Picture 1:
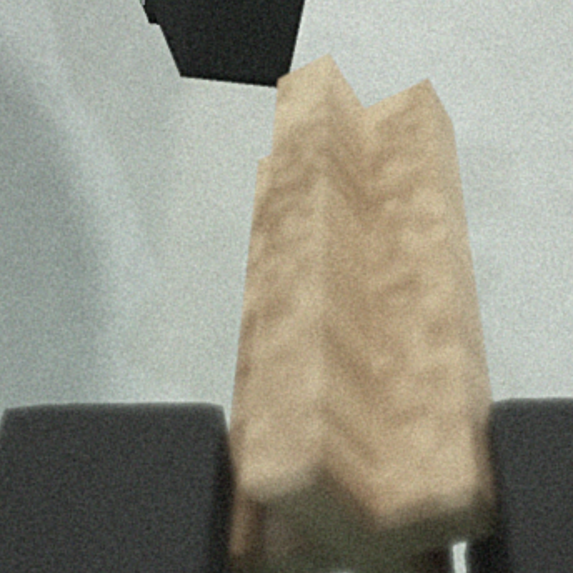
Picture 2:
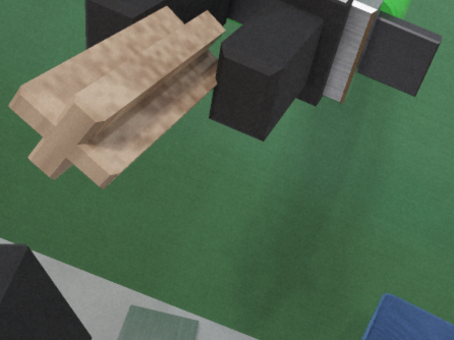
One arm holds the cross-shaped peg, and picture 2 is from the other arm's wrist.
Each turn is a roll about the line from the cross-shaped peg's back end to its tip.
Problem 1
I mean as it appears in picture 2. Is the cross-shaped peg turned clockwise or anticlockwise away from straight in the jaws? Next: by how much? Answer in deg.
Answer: Clockwise, 29°
